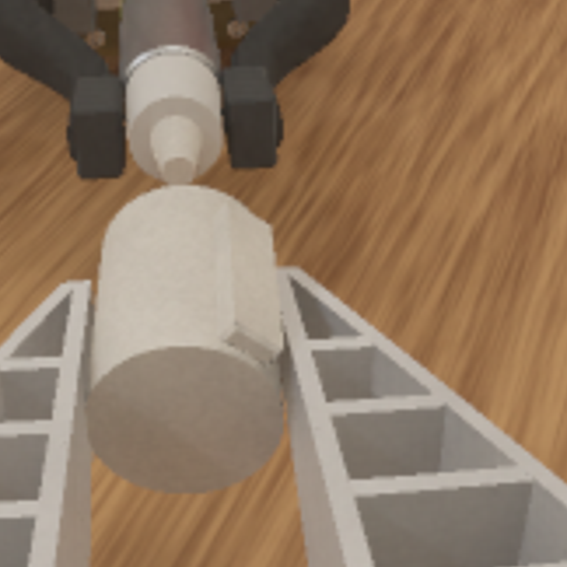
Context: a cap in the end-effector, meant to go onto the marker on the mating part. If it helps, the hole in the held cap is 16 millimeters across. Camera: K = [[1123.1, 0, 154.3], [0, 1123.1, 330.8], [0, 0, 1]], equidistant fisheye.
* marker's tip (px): [178, 172]
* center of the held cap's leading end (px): [185, 255]
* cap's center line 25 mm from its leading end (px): [184, 402]
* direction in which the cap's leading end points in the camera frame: [0.03, -0.61, 0.79]
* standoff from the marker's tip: 26 mm
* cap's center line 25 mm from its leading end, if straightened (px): [194, 385]
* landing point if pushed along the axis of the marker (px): [177, 160]
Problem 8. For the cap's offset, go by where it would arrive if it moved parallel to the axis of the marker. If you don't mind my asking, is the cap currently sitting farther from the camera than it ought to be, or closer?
closer
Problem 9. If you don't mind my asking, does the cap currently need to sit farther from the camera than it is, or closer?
farther
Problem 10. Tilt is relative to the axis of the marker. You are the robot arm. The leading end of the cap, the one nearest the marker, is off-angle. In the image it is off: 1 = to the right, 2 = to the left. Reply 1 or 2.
1
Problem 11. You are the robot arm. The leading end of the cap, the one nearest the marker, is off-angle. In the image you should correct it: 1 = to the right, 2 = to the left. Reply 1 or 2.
2
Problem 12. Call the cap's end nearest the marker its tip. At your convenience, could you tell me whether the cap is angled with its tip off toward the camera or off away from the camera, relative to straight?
Toward
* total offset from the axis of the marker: 2 mm
